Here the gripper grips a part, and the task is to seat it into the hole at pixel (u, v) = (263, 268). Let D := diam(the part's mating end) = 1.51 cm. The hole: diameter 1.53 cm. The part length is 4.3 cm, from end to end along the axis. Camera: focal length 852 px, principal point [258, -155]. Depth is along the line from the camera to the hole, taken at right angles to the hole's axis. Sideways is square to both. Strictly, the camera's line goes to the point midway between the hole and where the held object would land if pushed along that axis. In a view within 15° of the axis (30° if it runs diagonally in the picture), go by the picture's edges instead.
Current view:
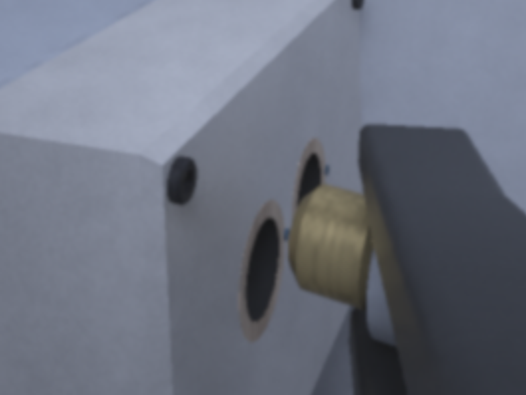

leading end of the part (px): [301, 232]
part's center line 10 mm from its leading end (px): [364, 250]
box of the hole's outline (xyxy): [245, 217, 279, 322]
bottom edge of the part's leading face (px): [293, 269]
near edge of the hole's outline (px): [247, 266]
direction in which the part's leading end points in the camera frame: [-0.90, -0.07, 0.44]
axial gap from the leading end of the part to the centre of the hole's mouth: 8 mm
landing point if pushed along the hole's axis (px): [254, 223]
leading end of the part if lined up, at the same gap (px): [309, 278]
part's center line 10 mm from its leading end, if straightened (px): [366, 243]

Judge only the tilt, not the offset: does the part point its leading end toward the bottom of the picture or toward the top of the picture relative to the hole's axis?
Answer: up

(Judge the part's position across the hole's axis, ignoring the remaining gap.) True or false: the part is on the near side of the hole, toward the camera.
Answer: True
